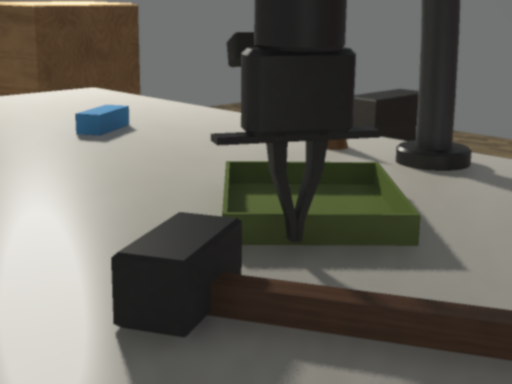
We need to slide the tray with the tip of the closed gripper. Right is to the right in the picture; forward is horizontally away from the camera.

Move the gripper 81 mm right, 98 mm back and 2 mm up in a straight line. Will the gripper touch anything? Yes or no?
No
